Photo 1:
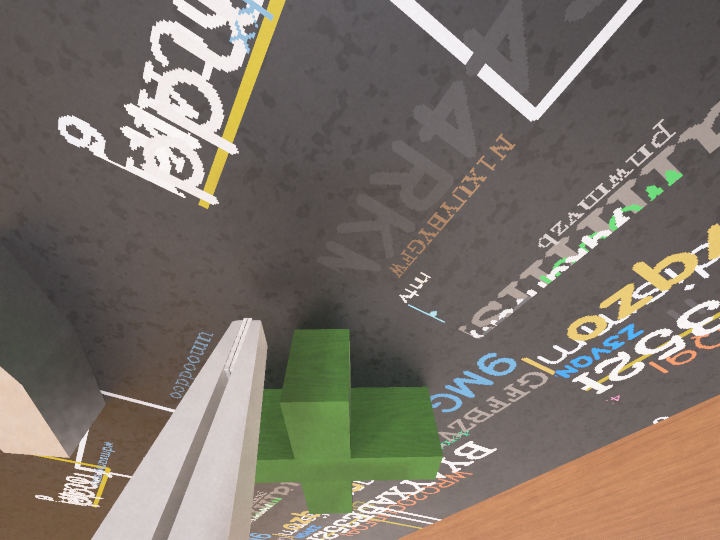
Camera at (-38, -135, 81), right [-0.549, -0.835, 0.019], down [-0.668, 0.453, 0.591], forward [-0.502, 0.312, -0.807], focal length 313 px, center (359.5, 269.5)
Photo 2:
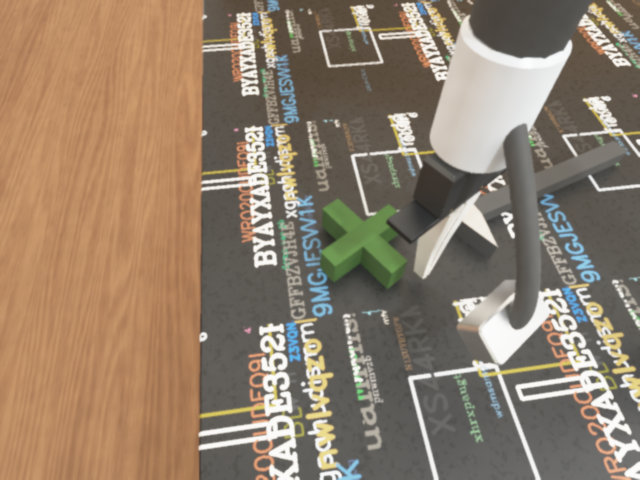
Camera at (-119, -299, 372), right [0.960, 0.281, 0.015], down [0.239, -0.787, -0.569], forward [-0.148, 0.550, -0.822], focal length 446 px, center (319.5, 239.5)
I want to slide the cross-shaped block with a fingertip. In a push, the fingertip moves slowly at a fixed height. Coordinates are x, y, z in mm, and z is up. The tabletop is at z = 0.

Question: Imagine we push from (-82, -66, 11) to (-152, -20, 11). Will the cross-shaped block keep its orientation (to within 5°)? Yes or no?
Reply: No
